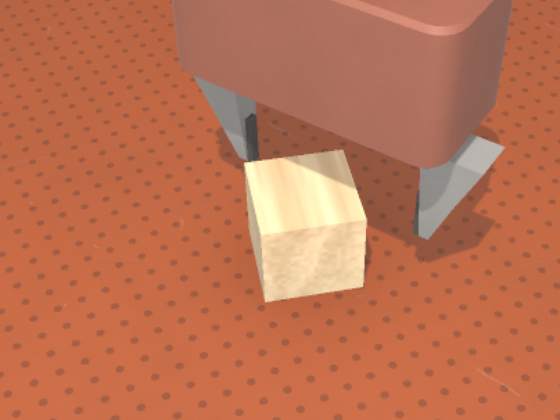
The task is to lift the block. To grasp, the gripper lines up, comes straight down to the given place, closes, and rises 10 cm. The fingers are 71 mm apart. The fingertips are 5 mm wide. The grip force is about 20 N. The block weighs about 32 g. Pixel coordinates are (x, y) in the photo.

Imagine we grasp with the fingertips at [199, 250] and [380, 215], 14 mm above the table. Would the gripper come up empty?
No
